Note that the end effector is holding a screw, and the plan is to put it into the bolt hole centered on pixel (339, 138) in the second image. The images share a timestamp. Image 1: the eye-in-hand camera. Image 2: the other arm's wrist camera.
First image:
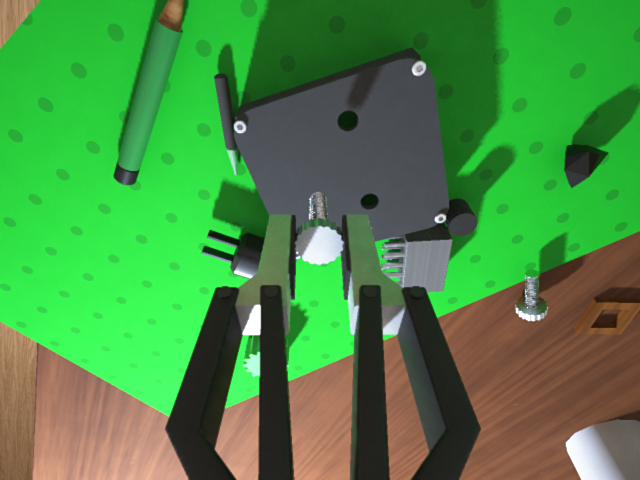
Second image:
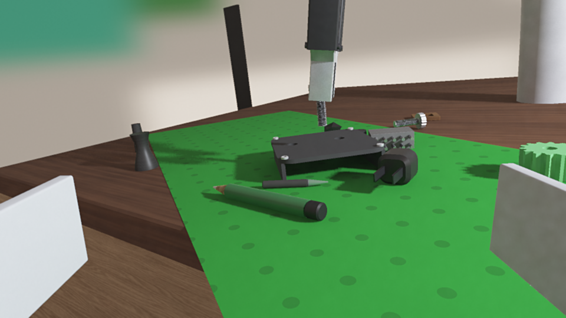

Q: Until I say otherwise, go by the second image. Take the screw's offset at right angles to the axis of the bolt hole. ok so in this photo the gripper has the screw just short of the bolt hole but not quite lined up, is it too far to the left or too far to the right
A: too far to the left
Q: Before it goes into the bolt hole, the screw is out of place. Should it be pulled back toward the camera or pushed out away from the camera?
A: Pushed out
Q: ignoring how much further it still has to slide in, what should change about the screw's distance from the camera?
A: make it farther
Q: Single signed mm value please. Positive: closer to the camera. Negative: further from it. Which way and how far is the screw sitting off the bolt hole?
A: 26.0
